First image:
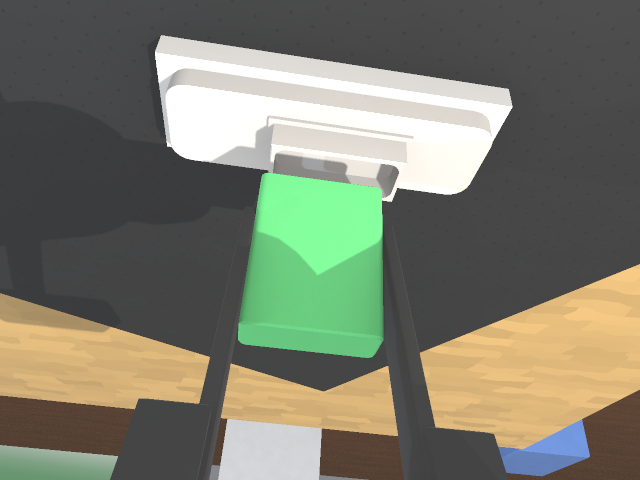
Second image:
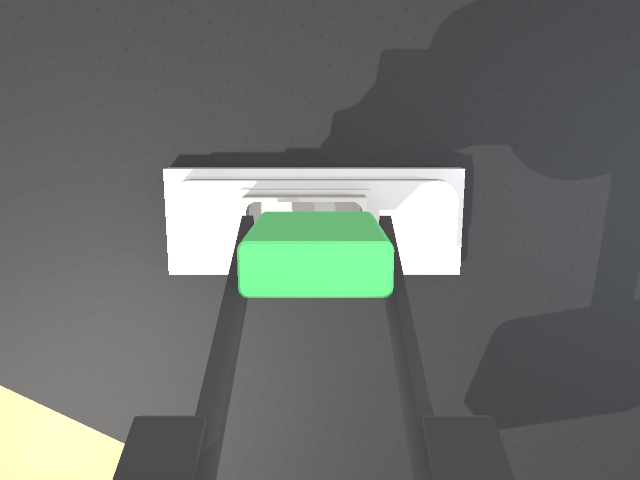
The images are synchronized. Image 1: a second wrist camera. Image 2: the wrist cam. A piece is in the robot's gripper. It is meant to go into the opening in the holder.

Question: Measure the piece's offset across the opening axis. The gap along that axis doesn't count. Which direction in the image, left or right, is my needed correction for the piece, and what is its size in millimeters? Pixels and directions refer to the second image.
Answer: Left, 4.7 mm

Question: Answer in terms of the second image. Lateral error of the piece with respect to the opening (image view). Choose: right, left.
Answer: Right

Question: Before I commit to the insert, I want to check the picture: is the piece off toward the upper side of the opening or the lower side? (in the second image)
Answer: It's off toward the lower side in the picture.
